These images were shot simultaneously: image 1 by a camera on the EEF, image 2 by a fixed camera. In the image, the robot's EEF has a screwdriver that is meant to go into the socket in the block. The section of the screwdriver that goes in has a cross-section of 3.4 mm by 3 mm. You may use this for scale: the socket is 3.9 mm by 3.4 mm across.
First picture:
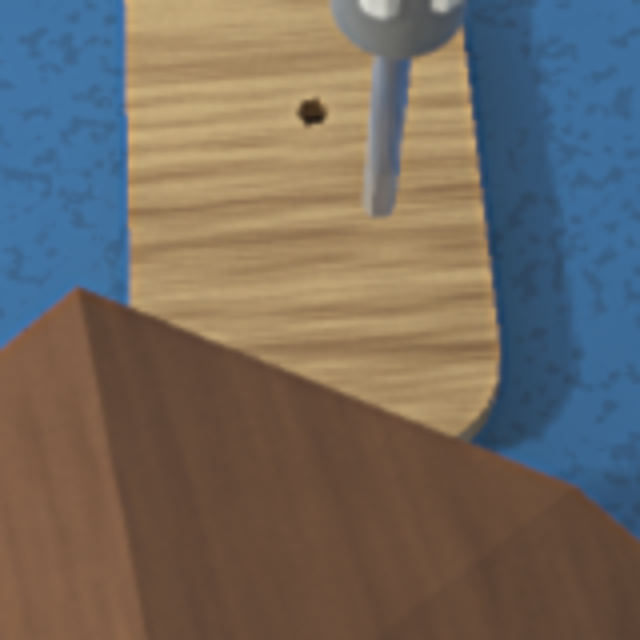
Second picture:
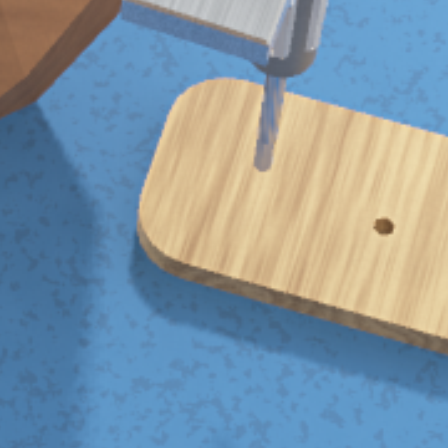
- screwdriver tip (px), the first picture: (378, 206)
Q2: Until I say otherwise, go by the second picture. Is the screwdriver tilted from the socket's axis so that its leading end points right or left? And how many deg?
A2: 0°
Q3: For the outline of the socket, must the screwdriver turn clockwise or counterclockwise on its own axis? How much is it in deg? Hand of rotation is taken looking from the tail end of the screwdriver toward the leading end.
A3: Can't tell exactly from this view: probably between 4° clockwise and 28° counterclockwise. I'd look again from closer, or from another side.
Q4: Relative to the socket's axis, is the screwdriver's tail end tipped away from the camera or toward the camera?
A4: toward
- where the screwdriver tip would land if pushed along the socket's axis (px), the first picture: (384, 280)
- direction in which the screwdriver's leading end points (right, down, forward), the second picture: [-0.02, 0.55, 0.83]
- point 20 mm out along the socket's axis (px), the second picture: (398, 163)
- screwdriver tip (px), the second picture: (262, 164)
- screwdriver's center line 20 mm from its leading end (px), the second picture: (272, 105)
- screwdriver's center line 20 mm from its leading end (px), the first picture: (387, 110)
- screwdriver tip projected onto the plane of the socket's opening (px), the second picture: (252, 222)
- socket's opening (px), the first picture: (312, 111)
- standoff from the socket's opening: 19 mm
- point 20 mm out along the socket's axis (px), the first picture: (300, 22)
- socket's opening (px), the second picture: (384, 226)
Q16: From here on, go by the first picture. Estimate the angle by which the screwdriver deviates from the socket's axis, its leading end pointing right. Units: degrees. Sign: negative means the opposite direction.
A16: -5
